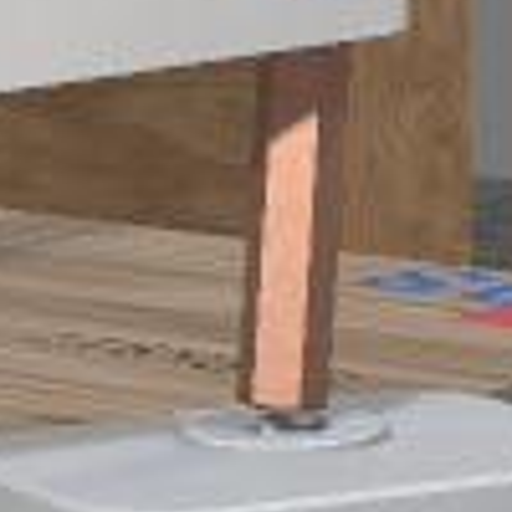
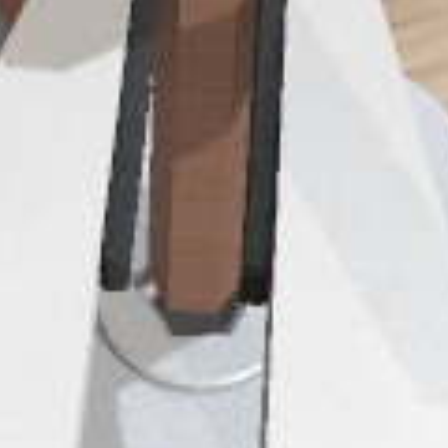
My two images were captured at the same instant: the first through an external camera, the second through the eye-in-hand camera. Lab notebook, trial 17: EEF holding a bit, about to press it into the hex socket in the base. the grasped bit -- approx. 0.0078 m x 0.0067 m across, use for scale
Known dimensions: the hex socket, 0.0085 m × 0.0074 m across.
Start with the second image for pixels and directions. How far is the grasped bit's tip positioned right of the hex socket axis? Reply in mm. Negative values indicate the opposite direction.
-0.2

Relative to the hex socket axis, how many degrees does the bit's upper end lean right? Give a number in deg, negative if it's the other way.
-1.4

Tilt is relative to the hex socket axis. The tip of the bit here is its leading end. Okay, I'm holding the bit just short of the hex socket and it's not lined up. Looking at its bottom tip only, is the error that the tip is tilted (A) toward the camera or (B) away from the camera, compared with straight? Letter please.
A

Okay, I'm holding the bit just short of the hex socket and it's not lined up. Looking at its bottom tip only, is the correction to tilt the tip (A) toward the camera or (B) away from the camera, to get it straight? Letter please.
B

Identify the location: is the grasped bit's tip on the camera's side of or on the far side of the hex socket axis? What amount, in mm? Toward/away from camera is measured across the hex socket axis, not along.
0.1 mm to the camera's side
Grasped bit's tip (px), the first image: [281, 407]
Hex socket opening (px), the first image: [284, 423]
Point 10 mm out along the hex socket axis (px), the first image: [282, 304]
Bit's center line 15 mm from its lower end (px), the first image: [293, 227]
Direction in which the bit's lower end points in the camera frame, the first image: [-0.07, 1.00, 0.04]
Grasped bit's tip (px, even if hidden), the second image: [194, 279]
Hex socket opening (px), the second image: [196, 287]
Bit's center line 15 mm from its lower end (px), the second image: [201, 158]
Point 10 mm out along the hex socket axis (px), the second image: [202, 219]
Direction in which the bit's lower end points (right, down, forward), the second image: [0.00, 0.77, 0.63]
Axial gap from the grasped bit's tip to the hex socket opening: 1.4 mm
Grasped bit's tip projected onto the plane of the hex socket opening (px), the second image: [193, 288]
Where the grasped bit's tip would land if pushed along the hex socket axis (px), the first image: [282, 423]
